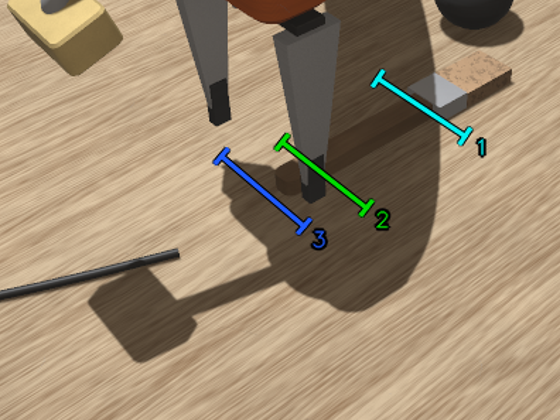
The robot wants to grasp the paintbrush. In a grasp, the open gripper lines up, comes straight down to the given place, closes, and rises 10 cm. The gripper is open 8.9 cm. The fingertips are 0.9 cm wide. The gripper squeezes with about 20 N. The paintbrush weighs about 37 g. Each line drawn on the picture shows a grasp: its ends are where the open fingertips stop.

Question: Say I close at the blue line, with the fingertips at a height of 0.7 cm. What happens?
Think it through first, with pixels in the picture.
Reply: Open fingertips: [221, 156] and [304, 226]
Way in: clear.
Between the pads: nothing. They close 0.7 cm to the side of it.
Answer: The fingers miss it, and close on air.
